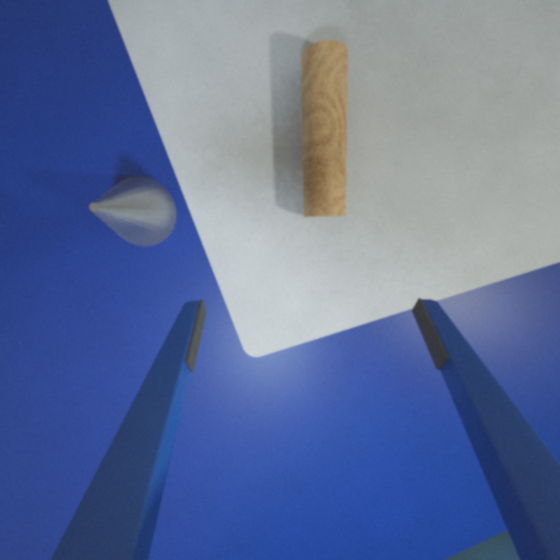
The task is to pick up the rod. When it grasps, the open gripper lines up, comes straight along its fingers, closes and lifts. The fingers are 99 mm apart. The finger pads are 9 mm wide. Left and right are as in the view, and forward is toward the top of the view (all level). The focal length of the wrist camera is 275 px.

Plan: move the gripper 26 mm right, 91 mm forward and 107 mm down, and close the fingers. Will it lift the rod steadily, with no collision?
No
